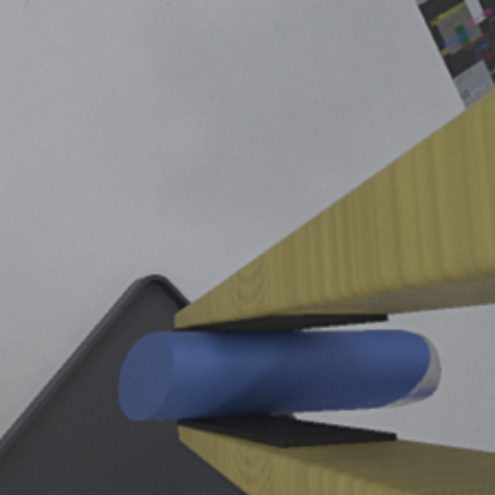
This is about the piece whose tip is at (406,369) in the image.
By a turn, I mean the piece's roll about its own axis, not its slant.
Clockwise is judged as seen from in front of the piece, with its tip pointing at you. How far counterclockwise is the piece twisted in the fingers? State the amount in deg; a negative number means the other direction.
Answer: -13
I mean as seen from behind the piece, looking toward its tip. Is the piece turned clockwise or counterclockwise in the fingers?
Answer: counterclockwise
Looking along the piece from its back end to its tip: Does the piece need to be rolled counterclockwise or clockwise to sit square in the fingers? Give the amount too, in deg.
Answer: clockwise, 13°
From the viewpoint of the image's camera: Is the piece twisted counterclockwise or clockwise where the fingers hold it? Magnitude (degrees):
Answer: counterclockwise, 13°
